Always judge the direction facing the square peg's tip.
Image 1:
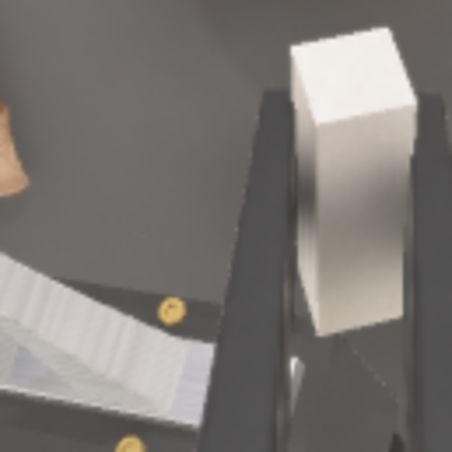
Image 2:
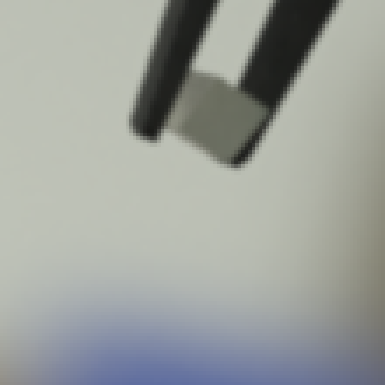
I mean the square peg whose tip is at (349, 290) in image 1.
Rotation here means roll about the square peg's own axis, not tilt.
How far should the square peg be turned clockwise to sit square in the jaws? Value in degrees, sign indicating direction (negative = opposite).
-16
